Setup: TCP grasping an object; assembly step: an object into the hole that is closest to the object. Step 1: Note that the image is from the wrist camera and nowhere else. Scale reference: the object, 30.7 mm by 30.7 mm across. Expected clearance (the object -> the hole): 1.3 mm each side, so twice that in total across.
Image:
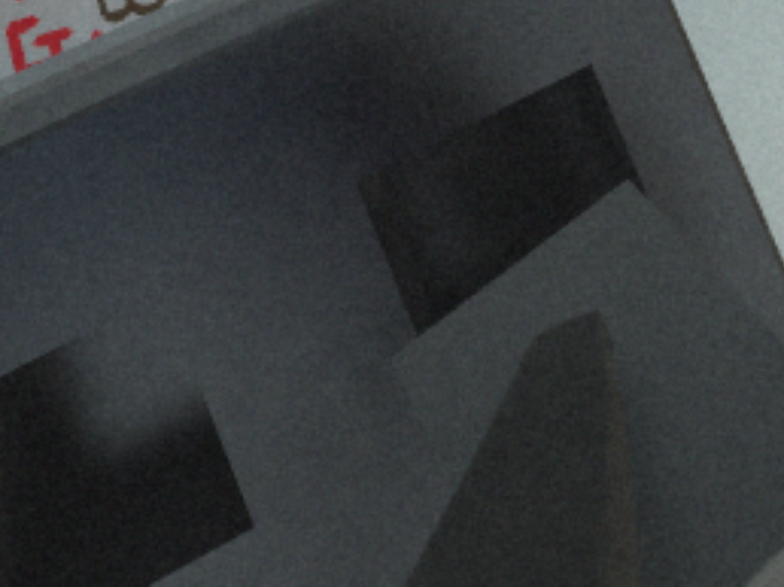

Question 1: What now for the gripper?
Swing the object's tail end 15° left and 22° toward the camera, pivoting on its leading end. Roll it 2° clockwise, as seen from its tail end. Move the object 7.1 mm toward the camera. Then push it straight in.
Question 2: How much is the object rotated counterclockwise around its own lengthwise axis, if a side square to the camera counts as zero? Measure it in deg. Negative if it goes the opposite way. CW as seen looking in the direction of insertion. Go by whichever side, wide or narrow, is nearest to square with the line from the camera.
-7
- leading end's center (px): (557, 358)
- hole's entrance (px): (526, 242)
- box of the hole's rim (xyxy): [354, 63, 691, 433]
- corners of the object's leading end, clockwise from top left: (390, 357), (627, 178), (695, 359), (485, 541)
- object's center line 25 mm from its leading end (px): (684, 548)
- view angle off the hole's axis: 22°
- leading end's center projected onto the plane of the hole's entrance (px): (540, 298)
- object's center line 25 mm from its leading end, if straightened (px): (596, 496)
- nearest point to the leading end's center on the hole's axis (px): (541, 295)
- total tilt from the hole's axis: 27°
